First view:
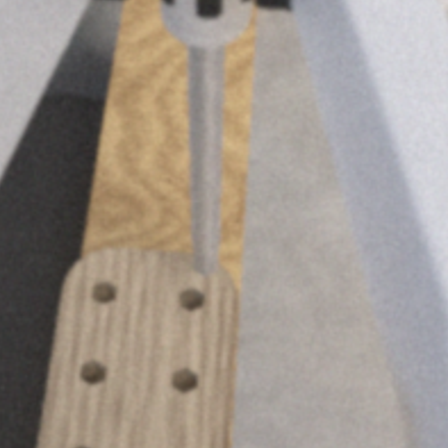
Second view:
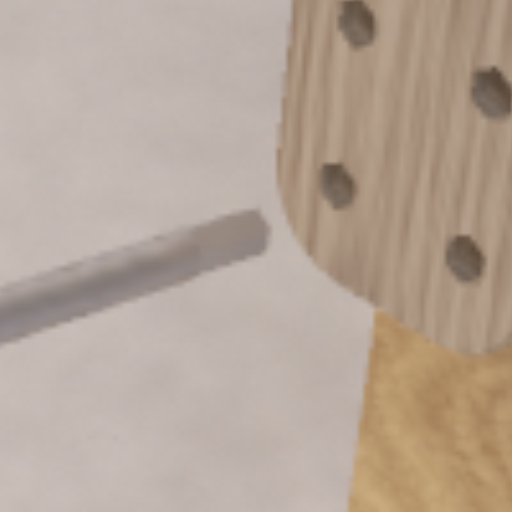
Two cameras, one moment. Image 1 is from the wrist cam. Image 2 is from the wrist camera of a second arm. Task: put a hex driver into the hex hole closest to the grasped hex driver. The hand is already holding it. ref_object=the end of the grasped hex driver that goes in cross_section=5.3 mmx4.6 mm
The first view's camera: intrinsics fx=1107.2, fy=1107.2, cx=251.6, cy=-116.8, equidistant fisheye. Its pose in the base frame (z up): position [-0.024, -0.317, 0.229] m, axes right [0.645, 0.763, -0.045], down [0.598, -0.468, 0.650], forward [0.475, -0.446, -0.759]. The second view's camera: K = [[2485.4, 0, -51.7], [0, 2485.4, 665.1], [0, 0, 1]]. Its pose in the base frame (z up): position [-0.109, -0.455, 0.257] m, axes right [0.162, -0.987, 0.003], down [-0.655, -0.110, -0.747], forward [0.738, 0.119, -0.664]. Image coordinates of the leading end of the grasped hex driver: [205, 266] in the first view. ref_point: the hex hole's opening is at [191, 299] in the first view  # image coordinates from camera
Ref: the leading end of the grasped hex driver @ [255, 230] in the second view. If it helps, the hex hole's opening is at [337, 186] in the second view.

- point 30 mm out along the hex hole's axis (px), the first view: [190, 221]
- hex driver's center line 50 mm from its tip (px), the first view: [205, 137]
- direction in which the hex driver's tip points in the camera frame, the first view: [-0.03, 0.69, 0.72]
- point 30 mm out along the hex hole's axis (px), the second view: [115, 286]
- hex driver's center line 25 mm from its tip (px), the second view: [69, 292]
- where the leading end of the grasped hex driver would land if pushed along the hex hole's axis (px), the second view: [316, 203]
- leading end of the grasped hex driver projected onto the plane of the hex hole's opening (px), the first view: [205, 286]

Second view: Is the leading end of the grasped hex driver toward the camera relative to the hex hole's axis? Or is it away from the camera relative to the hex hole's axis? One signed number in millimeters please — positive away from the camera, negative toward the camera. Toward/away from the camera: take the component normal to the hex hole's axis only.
+4.0

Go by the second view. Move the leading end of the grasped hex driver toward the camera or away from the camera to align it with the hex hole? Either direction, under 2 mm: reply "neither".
toward

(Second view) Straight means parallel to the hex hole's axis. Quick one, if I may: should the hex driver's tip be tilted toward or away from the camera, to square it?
Toward

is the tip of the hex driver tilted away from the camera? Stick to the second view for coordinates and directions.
yes

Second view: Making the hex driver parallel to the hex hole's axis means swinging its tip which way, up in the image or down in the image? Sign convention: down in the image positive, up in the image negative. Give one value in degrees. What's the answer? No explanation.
-4.3

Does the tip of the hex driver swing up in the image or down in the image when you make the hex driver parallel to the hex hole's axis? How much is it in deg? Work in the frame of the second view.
up, 4.3 deg

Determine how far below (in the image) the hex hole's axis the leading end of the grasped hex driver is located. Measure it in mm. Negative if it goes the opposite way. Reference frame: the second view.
+0.6

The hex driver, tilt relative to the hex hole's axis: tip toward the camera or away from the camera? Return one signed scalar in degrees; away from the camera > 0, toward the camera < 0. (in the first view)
+5.7

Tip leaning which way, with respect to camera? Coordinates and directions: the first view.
Away from the camera.
